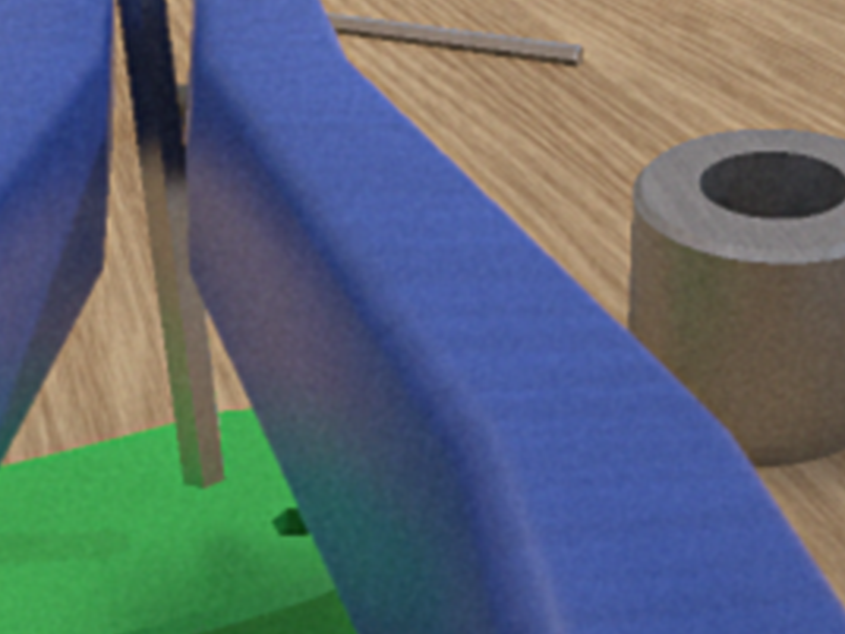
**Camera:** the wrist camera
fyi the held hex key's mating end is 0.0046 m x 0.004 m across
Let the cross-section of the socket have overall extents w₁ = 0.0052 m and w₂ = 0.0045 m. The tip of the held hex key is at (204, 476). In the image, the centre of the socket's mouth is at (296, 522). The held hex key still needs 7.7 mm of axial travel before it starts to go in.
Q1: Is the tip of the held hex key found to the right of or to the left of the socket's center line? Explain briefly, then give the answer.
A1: Tip at (204, 476), socket at (296, 522)
Gap along the axis ≈ 7.7 mm
Pushed straight in, it lands at (211, 536)
Its miss has a component of 85.6 px left
Scale that way ≈ 10.05 px/mm
Offset = 85.6 / 10.05 = 8.5 mm
Final answer: Left
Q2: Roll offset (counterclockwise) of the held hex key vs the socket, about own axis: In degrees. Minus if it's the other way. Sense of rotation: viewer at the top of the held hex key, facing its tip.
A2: -17
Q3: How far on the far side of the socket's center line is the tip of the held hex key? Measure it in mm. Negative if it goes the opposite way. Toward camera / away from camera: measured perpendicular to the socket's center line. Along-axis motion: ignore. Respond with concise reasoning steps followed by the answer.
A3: Tip at (204, 476), socket at (296, 522)
Gap along the axis ≈ 7.7 mm
Pushed straight in, it lands at (211, 536)
Its miss has a component of 4.4 px to the near side
Scale that way ≈ 6.25 px/mm
Offset = 4.4 / 6.25 = 0.7 mm
Final answer: -0.7
